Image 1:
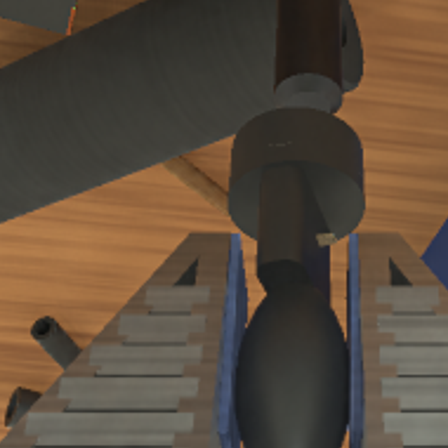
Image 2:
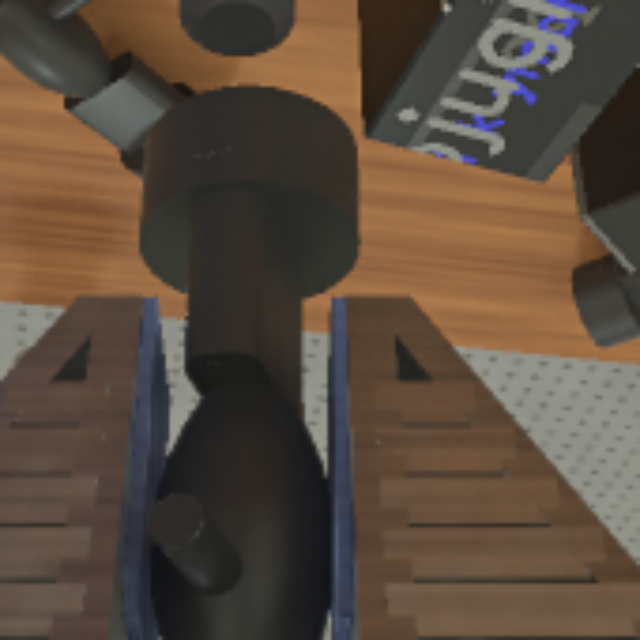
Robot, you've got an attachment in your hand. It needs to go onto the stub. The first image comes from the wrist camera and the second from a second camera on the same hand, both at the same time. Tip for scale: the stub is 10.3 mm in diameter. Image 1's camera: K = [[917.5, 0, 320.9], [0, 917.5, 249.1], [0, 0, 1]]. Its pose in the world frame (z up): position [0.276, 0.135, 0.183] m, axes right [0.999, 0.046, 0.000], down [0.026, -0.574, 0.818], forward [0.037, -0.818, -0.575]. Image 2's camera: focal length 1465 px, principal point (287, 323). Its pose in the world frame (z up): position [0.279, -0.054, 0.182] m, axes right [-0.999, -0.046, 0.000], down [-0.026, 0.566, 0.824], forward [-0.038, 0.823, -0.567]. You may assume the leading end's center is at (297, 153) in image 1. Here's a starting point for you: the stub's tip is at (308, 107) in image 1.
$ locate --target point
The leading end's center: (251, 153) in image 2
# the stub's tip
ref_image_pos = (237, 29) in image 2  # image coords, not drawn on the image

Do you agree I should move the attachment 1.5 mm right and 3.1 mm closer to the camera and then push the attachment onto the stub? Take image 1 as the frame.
No. That move goes the wrong way. Tilt the attachment's back end 3° farther from the camera, pivoting on its leading end. Move the attachment 1.5 mm right and 3.1 mm farther from the camera. Then guide it straight on.
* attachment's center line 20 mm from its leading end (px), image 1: (295, 270)
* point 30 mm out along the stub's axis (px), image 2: (229, 310)
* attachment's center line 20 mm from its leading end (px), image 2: (247, 356)
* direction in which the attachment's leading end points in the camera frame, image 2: [0.00, -0.85, 0.53]
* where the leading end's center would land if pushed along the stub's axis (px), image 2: (253, 55)
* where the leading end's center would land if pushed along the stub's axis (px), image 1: (298, 92)

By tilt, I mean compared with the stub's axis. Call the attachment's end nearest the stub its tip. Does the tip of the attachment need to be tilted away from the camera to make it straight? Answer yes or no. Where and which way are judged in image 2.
yes

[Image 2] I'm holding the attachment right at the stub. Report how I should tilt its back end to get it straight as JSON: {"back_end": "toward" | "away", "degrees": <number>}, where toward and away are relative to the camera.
{"back_end": "toward", "degrees": 3}

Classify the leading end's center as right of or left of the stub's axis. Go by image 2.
right

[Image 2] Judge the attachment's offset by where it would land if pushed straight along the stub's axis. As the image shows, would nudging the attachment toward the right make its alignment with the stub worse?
Yes
